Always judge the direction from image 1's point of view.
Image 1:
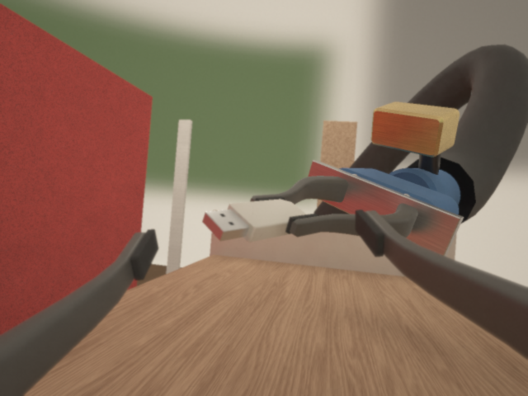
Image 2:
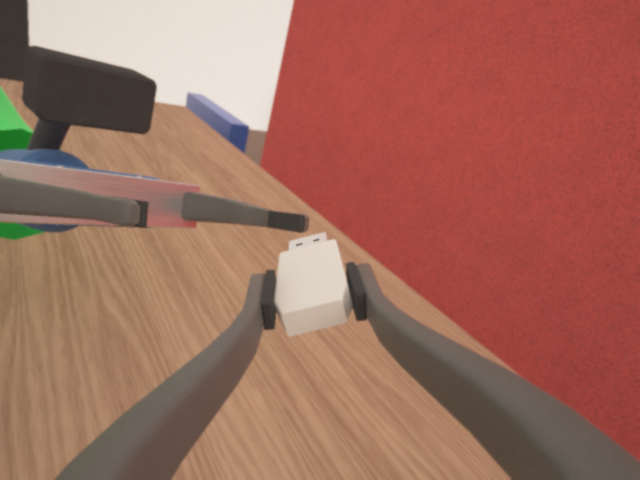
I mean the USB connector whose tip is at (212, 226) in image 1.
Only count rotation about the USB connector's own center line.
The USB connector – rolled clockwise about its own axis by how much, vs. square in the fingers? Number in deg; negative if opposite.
10

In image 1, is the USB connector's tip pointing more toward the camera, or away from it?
toward

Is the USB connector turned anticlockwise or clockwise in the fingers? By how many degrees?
clockwise, 10°
